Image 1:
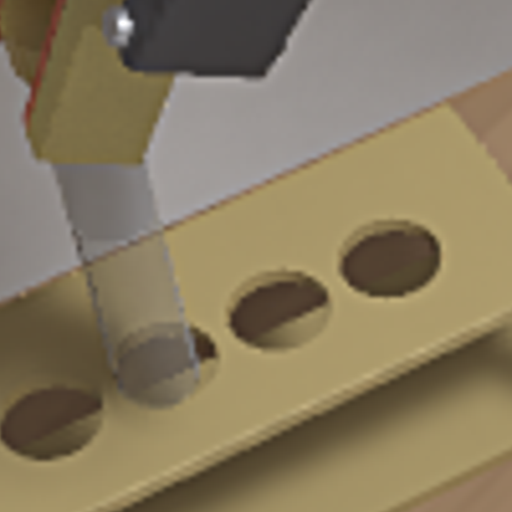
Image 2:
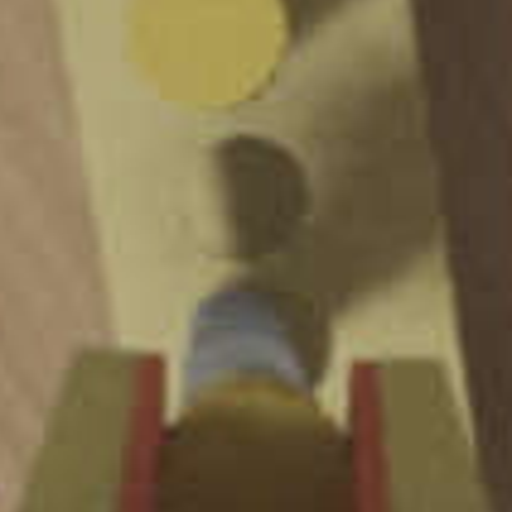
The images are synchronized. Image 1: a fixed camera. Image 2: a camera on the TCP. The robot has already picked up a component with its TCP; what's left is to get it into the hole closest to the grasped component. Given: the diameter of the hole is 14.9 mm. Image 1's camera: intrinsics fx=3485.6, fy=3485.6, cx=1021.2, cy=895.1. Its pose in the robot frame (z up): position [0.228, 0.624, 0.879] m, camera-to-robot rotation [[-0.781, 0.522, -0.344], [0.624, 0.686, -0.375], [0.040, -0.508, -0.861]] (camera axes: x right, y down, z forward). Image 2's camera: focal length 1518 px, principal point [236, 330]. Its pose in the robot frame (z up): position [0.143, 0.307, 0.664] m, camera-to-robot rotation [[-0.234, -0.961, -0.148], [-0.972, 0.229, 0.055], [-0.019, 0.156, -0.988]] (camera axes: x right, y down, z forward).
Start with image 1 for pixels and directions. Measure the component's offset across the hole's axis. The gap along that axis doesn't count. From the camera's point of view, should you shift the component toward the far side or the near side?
The far side

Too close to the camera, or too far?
Too close.

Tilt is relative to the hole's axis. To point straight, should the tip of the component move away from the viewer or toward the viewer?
away

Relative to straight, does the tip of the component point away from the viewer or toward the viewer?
toward
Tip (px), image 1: [159, 380]
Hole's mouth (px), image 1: [165, 363]
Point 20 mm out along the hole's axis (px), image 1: [140, 269]
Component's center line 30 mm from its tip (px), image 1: [117, 230]
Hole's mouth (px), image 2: [269, 349]
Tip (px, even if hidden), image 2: [235, 335]
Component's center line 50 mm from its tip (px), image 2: [248, 431]
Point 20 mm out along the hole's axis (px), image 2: [270, 381]
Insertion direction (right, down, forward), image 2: [0.02, -0.16, 0.99]
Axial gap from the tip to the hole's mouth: 1.5 mm
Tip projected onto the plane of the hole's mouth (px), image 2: [235, 333]
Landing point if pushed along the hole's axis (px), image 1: [161, 387]
